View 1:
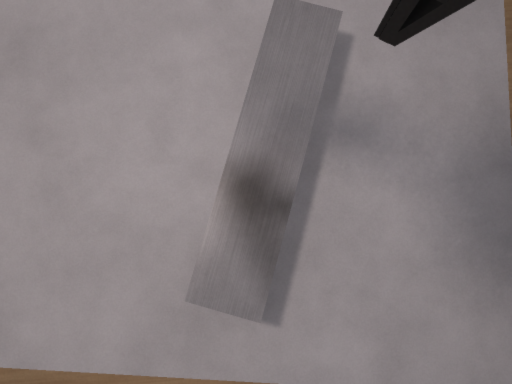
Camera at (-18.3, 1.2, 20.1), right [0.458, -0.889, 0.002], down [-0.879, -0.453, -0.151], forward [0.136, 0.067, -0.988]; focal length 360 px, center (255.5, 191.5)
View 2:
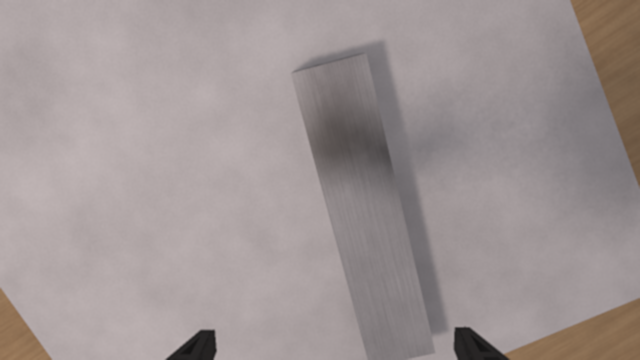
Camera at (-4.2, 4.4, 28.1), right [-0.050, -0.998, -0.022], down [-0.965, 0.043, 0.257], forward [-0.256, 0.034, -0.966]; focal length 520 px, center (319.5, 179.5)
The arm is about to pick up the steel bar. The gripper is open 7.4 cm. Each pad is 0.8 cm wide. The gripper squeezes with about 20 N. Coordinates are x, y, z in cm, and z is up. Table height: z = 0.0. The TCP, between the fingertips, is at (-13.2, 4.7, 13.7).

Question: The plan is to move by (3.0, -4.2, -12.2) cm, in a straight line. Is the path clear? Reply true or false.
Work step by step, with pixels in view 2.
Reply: Path of the gripper's tip: (334, 339) to (411, 155)
Height above the table: 13.7 cm to 1.5 cm
After 12.4 cm, a finger hits the steel bar at (333, 171).
Answer: false

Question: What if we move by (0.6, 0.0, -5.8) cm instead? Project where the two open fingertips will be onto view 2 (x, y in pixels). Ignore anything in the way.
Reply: (244, 251) and (422, 248)

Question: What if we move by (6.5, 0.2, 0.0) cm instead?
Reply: (187, 137) and (451, 132)

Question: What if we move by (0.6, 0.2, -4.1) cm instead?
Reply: (233, 266) and (425, 264)

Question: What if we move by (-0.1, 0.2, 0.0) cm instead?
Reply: (211, 343) and (448, 340)

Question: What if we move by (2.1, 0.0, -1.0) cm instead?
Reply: (216, 266) and (447, 263)
